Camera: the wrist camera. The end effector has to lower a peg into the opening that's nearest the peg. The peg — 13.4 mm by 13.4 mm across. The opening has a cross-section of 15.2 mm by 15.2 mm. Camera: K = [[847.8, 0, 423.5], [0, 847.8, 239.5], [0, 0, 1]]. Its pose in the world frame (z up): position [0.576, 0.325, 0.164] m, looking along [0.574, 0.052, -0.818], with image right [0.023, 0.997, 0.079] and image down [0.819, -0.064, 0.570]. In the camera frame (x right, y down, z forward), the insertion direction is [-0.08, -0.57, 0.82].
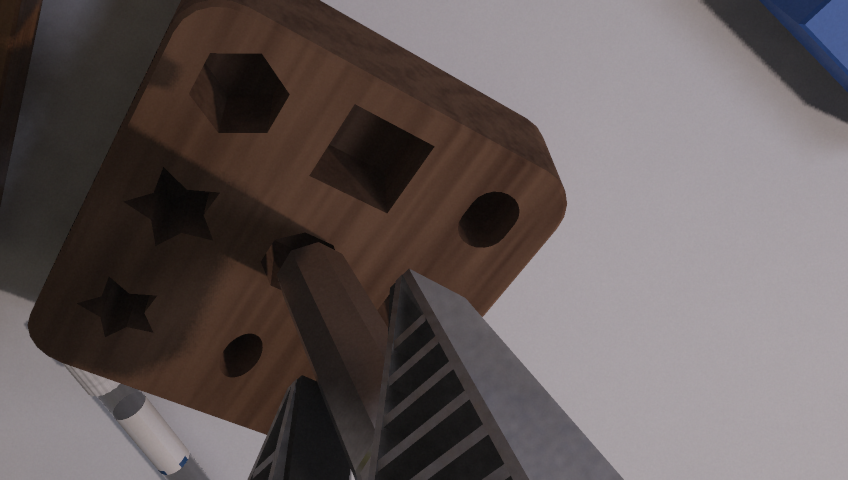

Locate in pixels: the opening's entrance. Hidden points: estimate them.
[301, 265]

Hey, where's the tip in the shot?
[312, 275]

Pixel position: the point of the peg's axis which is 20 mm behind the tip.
[334, 318]

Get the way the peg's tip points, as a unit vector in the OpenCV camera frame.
[-0.30, -0.34, 0.89]

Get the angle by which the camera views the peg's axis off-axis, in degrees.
25

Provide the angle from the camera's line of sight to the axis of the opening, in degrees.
37

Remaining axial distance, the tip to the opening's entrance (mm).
5 mm

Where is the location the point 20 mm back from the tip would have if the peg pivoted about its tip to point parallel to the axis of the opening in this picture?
[309, 343]

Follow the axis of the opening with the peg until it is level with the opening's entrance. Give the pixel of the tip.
[313, 259]

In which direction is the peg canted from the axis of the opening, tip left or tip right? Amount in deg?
12 deg left

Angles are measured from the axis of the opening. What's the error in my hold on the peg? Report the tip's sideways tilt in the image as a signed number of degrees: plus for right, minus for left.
-12°

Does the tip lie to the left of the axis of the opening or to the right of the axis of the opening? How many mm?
2 mm right

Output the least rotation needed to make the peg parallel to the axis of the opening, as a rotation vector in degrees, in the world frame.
[14, 13, 0]

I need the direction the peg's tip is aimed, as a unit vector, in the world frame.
[0.23, -0.24, -0.95]

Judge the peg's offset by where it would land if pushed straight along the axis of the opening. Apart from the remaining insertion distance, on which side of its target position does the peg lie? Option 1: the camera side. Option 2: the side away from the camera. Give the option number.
1

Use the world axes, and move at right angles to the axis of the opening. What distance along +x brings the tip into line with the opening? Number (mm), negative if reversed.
+1

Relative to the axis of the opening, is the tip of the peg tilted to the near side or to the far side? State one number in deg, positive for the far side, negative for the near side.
+15

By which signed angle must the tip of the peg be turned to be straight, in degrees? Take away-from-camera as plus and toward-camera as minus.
-15°

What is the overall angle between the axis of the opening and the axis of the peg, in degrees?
19
